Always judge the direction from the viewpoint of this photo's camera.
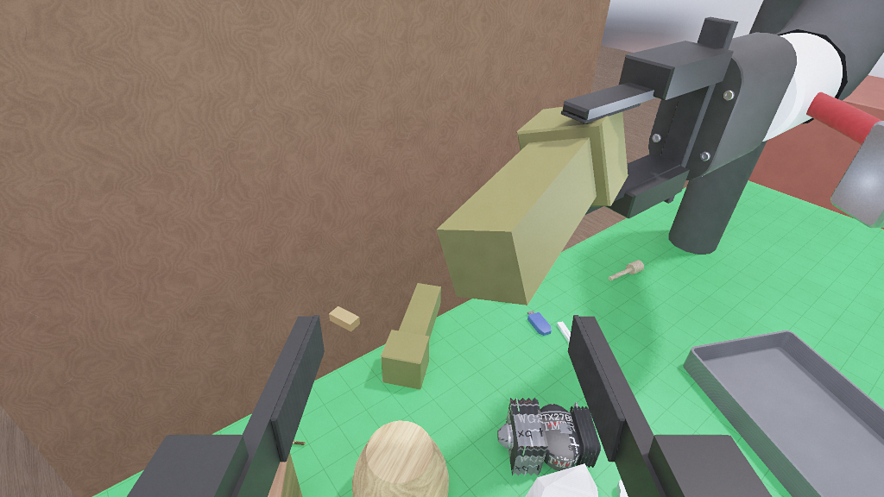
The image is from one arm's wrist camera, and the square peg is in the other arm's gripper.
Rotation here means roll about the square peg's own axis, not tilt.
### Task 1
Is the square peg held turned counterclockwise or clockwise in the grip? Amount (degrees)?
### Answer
Counterclockwise, 18°
